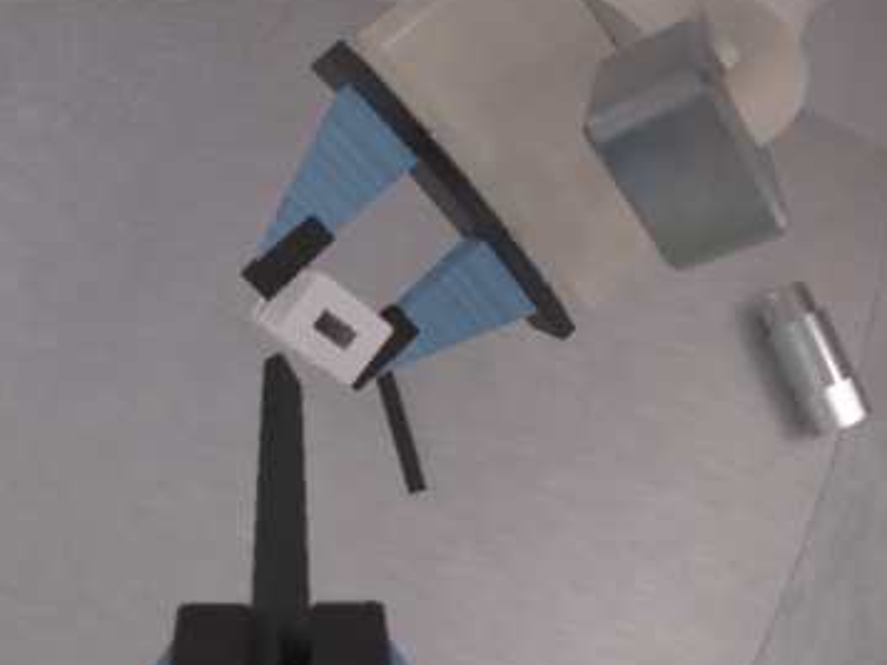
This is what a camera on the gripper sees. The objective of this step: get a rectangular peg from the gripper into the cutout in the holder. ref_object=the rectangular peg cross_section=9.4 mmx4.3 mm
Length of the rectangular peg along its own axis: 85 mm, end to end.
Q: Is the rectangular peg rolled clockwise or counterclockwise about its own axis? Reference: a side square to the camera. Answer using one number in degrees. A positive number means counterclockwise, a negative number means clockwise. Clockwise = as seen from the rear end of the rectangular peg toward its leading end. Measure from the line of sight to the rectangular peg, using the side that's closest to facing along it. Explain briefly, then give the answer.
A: Across its leading end, its midline runs from [274, 376] to [292, 368]
Square to the camera, that would run from [273, 372] to [293, 372]
So it's rolled about 29° counterclockwise
=> 29

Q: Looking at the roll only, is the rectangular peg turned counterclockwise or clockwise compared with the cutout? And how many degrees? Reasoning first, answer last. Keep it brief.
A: Across its leading end, its midline runs from [274, 376] to [292, 368]
Matched to the cutout, that would run from [277, 379] to [289, 365]
So it's rolled about 23° clockwise
=> clockwise, 23°

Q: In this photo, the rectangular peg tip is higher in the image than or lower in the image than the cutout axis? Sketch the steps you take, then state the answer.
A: Leading end at [283, 372], cutout at [335, 330]
Gap along the axis ≈ 14.4 mm
Pushed straight in, it lands at [272, 360]
Its miss has a component of 28.6 px toward the bottom of the picture
Scale that way ≈ 4.12 px/mm
Offset = 28.6 / 4.12 = 6.9 mm
=> lower

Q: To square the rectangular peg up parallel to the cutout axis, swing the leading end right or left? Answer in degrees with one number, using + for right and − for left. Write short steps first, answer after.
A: Leading end at [283, 372]
50 mm back along its center line: [282, 516]
If it were straight, that would be at [342, 437]
The difference has a component of 55.7 px left
At about 6.29 px/mm, that's 55.7 / 6.29 = 8.9 mm
Its rear end leans asin(8.9 / 50) = 10° that way, so its leading end points right
=> -10

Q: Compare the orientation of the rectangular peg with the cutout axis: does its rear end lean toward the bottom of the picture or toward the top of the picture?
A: down

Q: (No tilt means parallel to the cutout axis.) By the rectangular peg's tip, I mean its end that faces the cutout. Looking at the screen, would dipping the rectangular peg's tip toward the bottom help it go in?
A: Yes
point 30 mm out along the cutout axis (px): [373, 352]
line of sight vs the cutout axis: 17°
